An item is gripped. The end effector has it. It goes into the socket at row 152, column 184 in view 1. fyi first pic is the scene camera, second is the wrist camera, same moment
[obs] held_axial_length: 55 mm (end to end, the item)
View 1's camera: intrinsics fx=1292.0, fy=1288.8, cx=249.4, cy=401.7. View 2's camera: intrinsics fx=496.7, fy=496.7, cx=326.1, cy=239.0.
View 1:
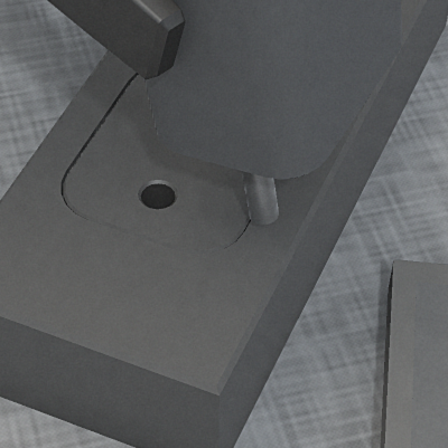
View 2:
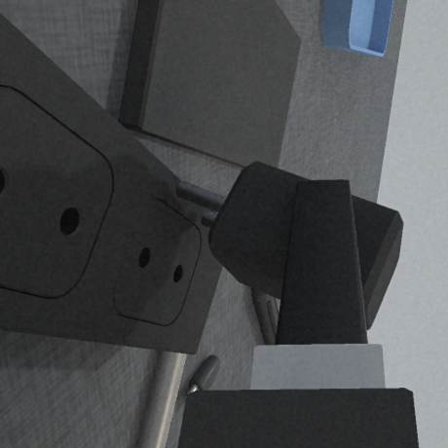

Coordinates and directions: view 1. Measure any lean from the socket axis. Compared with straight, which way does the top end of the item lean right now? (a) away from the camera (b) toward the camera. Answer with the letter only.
a
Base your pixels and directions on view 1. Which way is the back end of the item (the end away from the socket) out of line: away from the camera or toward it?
Away from the camera
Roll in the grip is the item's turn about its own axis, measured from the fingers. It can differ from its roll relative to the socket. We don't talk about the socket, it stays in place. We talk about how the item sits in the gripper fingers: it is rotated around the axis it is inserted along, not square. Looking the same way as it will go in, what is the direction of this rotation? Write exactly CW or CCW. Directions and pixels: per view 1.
CCW
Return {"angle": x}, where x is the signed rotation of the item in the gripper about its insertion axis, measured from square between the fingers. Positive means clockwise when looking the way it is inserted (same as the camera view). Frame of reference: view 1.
{"angle": -17}
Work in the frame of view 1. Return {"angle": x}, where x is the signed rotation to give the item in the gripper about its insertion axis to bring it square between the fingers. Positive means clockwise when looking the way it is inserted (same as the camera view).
{"angle": 17}
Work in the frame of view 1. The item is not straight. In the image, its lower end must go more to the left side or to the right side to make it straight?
left
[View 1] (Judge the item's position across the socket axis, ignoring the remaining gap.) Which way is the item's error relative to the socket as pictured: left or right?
Right
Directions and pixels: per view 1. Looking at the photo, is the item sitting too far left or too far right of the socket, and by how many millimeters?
Too far right, 16.7 mm
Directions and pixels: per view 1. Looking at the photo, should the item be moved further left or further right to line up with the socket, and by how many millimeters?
Further left, 16.7 mm
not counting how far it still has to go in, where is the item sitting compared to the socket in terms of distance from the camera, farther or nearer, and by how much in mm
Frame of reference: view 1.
nearer, 6.3 mm
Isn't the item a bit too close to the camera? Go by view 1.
Yes
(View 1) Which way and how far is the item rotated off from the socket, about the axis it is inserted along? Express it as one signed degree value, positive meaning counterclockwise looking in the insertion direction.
-5°
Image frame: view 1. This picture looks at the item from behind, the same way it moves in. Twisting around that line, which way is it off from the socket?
Clockwise.
